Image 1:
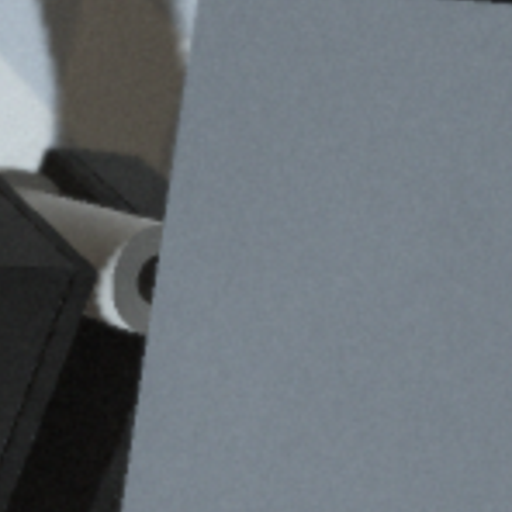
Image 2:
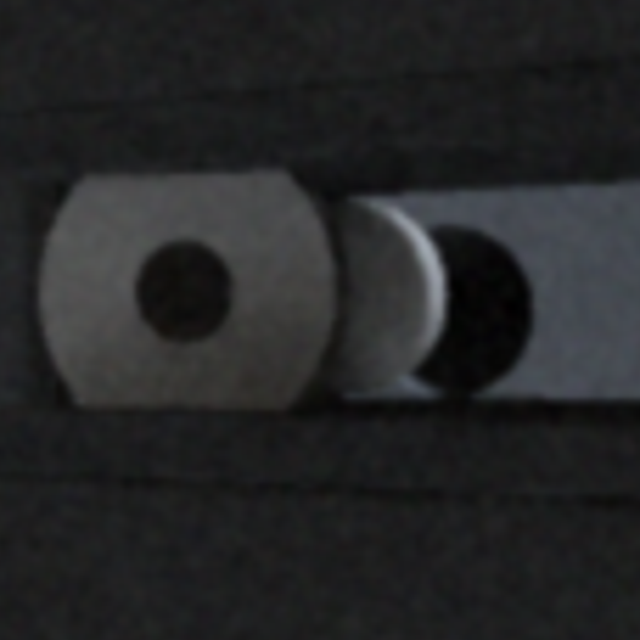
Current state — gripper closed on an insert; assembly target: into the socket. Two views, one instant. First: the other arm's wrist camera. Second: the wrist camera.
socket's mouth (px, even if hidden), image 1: (325, 325)
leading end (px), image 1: (157, 279)
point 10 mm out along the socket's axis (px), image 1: (233, 298)
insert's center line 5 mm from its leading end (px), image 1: (118, 268)
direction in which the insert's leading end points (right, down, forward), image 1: [0.73, 0.22, -0.65]
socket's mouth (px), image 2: (449, 311)
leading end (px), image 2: (350, 296)
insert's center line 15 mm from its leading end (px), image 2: (241, 293)
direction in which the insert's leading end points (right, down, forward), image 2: [0.37, -0.01, 0.93]
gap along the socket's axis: 18.3 mm
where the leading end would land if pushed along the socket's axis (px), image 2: (452, 300)
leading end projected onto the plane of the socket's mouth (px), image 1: (319, 327)
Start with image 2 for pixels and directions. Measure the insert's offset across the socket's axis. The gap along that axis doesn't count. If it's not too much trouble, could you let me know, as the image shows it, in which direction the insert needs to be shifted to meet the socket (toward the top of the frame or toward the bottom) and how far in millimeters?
Toward the bottom of the frame, 0.6 mm
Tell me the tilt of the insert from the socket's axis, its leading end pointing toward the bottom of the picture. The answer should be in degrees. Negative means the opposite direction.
0
